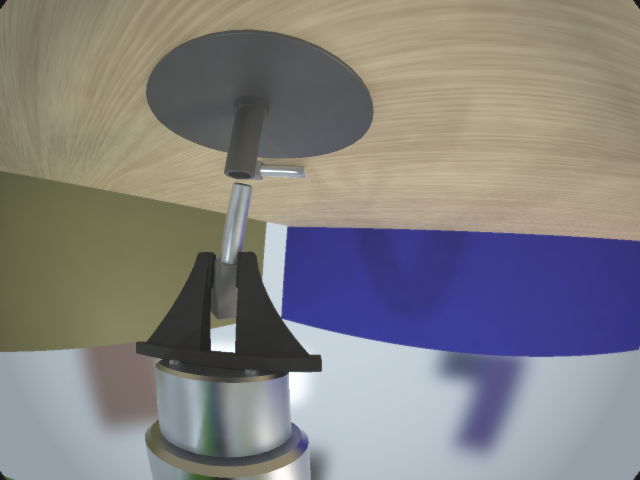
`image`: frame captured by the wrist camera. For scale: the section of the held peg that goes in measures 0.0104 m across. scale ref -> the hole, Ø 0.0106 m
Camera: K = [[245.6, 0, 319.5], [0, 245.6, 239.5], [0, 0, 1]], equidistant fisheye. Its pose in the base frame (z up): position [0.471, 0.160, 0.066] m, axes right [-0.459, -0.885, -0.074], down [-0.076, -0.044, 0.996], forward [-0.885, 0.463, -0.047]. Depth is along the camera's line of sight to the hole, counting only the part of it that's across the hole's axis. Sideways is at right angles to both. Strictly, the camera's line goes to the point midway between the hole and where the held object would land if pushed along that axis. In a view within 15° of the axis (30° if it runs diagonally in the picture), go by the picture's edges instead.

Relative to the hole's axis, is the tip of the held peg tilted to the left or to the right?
right
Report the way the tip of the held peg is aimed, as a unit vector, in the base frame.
[0.04, -0.15, -0.99]
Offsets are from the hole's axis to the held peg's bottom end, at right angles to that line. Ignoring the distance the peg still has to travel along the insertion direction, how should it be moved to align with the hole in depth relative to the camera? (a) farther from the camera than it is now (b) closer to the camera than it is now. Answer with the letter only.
b
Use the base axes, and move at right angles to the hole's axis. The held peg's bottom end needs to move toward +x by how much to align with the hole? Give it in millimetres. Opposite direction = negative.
5.2
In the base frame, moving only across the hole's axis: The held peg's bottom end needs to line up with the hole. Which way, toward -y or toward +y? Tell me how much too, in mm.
-y, 2.1 mm
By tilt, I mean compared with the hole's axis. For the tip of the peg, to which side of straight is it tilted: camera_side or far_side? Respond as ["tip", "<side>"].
["tip", "camera_side"]
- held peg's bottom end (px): (243, 184)
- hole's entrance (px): (239, 175)
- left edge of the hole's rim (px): (228, 174)
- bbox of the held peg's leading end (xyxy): [234, 182, 251, 186]
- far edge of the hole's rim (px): (239, 178)
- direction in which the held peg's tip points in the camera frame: [0.19, -0.98, -0.06]
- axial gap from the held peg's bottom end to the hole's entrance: 2.8 mm
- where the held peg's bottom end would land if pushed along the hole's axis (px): (243, 178)
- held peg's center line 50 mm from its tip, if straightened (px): (233, 289)
